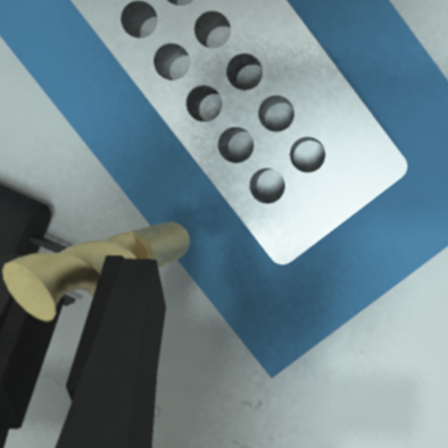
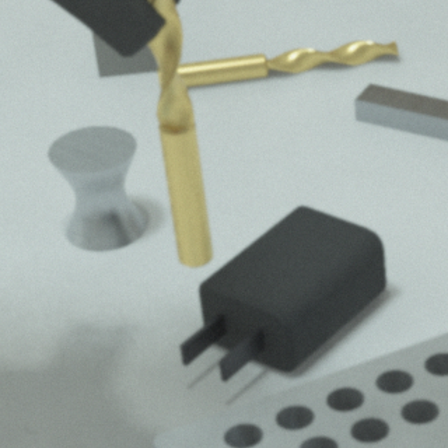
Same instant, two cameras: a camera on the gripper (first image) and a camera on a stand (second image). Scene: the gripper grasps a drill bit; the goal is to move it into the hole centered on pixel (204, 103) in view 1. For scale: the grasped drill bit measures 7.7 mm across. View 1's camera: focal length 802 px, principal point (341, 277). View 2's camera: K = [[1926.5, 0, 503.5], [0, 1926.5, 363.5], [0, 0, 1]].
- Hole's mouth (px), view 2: (345, 399)
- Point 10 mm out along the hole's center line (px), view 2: (342, 364)
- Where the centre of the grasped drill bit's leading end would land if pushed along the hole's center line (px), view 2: (214, 385)
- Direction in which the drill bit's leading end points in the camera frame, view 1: [-0.01, -0.12, 0.99]
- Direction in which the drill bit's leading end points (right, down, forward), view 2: [0.02, 0.78, 0.63]
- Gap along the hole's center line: 35 mm
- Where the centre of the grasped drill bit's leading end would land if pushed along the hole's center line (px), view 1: (200, 230)
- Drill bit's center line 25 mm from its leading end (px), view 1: (142, 250)
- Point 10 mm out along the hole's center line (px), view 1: (196, 99)
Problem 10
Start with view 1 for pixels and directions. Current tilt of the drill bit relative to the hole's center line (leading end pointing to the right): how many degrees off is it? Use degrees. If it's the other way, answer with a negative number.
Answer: 0
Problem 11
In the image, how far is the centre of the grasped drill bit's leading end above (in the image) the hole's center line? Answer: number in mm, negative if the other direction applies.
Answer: -31
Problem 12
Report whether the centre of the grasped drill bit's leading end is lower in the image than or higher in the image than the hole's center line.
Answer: Lower
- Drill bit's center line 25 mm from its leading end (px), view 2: (182, 162)
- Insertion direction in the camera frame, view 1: [-0.01, -0.12, 0.99]
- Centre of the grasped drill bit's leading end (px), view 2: (196, 259)
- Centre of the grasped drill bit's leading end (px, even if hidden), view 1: (171, 240)
